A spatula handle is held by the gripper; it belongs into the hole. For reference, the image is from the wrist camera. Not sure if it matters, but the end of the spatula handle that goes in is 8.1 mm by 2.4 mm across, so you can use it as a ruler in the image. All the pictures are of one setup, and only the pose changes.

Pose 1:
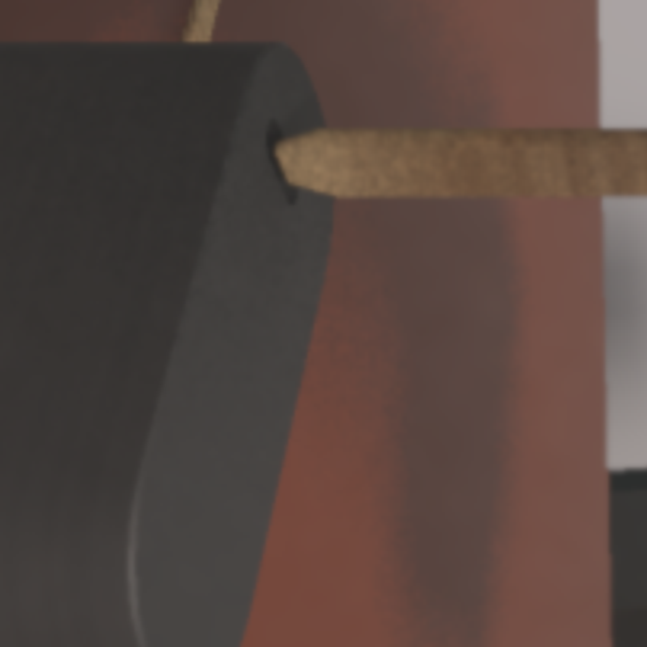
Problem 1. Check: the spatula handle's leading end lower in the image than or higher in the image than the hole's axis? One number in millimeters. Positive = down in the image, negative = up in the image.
0.0
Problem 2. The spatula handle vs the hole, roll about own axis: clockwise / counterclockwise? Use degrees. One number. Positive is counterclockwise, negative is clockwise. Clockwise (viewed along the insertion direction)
0.0
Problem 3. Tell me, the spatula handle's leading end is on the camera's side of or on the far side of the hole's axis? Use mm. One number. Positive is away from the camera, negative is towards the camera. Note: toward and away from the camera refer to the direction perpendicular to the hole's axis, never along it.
0.0
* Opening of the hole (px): (282,162)
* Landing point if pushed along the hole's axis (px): (282,162)

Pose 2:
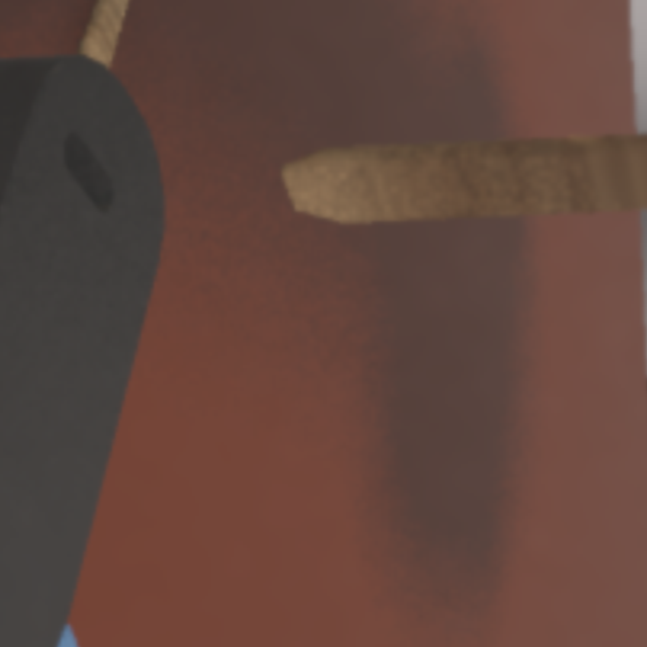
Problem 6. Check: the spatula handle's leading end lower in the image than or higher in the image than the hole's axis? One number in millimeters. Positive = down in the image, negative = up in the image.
2.0
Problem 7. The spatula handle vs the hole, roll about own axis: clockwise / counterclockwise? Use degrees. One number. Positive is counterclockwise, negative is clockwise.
-13.4
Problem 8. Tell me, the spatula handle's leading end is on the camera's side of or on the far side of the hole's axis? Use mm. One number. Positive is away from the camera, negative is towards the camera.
-1.7
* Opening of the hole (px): (89,173)
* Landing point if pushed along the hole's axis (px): (81,195)

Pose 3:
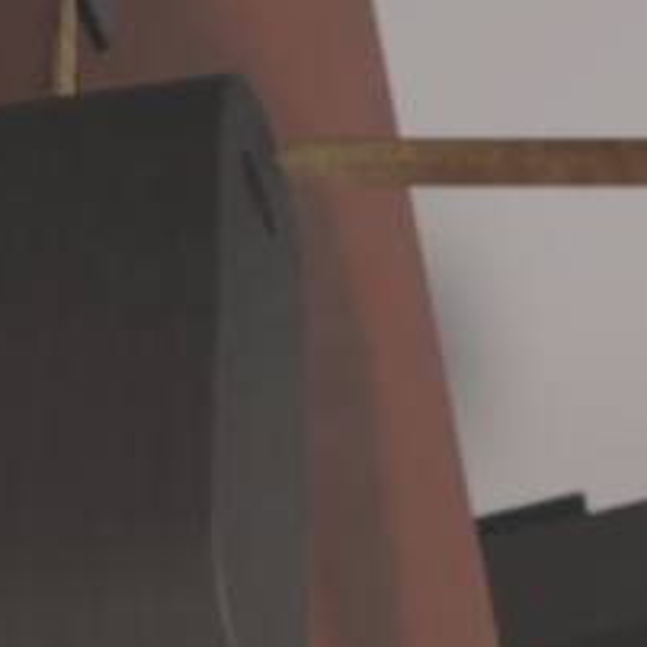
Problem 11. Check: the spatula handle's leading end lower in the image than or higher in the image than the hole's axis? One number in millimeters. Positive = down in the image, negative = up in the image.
-2.2
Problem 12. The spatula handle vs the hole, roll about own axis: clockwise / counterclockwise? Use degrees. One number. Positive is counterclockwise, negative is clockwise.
19.6
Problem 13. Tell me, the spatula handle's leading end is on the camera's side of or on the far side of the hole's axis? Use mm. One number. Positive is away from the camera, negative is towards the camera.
1.5
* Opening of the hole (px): (257,191)
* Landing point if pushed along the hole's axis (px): (256,166)

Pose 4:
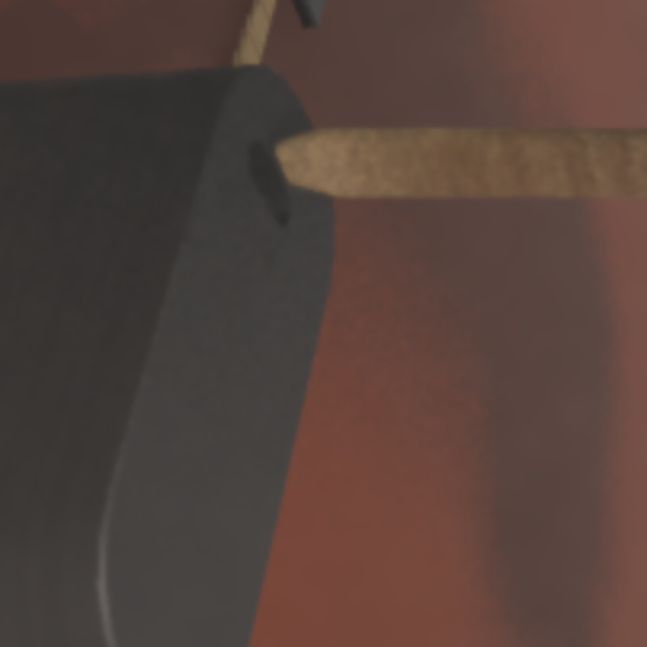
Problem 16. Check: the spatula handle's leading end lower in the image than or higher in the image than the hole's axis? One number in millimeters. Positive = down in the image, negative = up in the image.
-1.8
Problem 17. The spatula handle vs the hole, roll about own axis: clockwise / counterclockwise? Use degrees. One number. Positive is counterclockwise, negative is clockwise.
0.9
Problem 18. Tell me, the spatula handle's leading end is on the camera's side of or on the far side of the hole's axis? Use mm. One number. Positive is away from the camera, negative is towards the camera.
0.2
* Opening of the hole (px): (269,184)
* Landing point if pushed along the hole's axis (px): (268,163)

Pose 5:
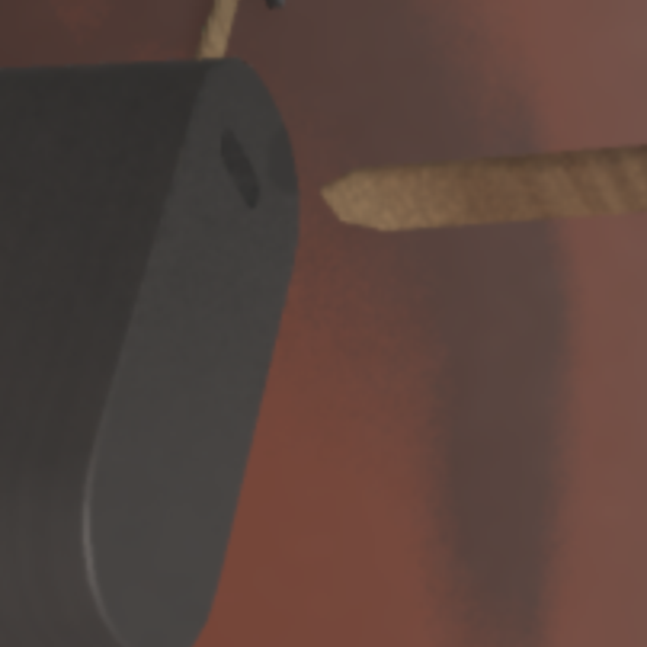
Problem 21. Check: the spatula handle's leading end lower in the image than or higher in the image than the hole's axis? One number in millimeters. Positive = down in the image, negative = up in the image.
3.6
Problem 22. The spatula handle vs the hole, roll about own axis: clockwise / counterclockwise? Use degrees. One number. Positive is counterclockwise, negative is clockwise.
0.0
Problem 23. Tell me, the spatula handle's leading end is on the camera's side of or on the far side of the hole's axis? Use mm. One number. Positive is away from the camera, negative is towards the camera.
-0.5
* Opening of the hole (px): (240,168)
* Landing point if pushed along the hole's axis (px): (240,206)

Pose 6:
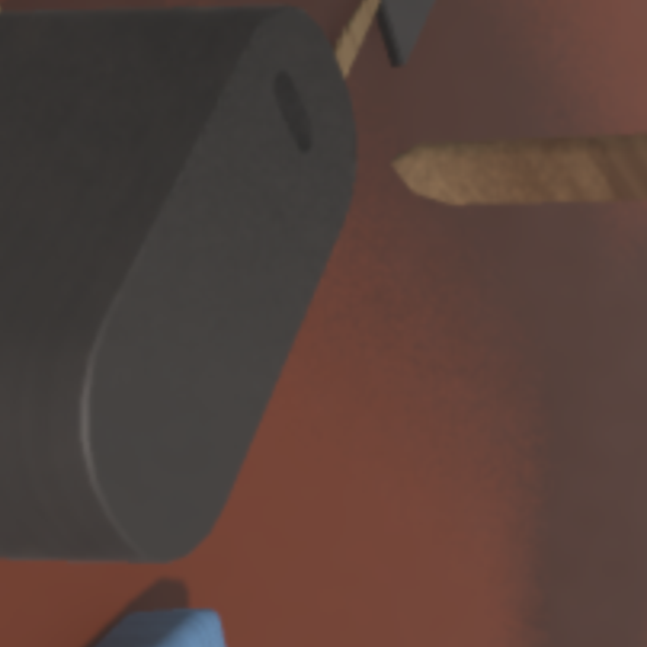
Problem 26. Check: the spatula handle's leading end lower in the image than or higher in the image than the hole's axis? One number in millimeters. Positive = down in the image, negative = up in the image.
6.4
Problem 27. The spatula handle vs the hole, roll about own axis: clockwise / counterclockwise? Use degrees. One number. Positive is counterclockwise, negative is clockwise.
4.0
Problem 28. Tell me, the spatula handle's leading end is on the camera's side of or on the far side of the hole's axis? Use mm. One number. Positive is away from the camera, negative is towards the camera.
5.8
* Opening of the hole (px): (293,112)
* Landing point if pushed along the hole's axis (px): (322,175)

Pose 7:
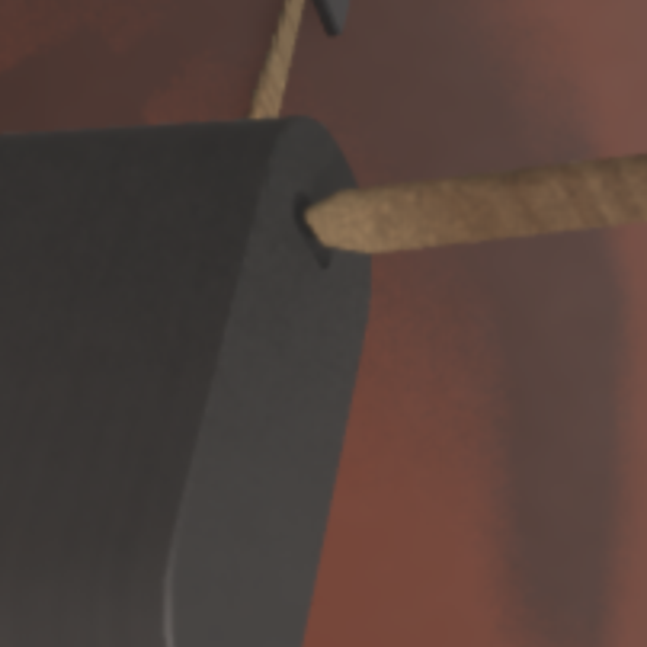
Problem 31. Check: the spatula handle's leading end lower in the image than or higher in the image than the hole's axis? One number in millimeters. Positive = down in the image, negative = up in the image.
-0.3
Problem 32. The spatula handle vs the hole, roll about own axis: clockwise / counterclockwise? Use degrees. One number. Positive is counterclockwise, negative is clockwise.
-0.5
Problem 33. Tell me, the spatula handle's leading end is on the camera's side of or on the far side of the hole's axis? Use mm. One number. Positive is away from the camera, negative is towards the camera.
0.2
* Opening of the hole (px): (312,230)
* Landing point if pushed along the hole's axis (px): (313,227)
